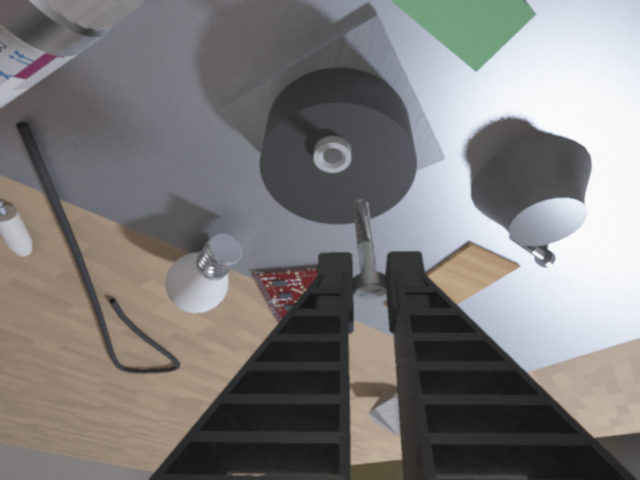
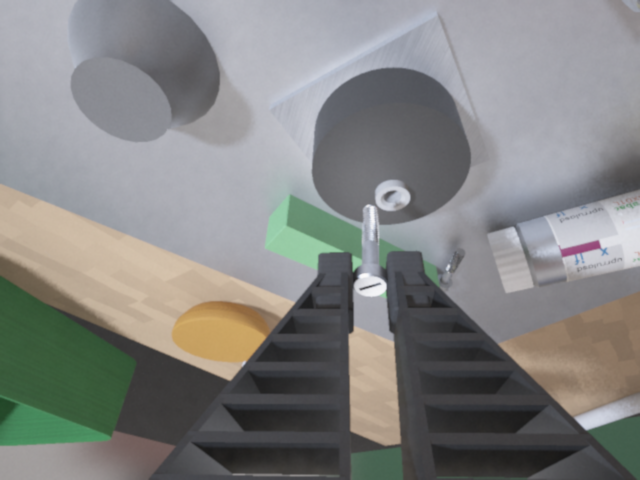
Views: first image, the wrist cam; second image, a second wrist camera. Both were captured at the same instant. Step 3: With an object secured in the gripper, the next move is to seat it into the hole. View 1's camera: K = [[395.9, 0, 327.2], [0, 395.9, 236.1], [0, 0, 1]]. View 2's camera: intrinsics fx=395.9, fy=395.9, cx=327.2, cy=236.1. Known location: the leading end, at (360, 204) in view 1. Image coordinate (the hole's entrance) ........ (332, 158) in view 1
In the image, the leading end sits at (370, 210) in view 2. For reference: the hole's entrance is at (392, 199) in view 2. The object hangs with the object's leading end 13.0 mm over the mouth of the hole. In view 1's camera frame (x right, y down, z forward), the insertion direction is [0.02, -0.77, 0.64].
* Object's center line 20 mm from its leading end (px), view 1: (366, 258)
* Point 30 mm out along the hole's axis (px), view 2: (401, 267)
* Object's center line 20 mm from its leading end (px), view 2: (370, 256)
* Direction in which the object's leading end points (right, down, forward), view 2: [0.08, -0.70, 0.71]
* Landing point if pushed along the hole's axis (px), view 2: (368, 182)
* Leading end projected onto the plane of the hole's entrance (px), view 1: (359, 176)

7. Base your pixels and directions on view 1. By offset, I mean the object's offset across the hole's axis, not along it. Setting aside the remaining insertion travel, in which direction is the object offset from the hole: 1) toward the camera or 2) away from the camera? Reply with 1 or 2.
2

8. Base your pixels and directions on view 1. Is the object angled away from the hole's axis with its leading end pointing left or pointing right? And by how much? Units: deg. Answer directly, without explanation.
3° left

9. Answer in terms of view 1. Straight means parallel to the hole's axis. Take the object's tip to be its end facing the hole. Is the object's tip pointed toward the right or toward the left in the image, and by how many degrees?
Toward the left, 3°

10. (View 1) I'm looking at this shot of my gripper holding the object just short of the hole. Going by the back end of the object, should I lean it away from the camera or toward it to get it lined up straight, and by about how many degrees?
Toward the camera, 6°

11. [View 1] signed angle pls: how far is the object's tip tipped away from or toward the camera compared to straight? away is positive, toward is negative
-6°

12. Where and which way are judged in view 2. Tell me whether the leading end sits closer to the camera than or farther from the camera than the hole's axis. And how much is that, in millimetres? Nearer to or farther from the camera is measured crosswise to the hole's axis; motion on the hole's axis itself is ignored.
9 mm closer

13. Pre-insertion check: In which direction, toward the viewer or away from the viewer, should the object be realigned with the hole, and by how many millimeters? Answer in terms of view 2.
Away from the viewer, 9 mm

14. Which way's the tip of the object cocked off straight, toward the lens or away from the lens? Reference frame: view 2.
Away

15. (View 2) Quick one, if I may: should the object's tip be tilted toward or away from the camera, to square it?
Toward
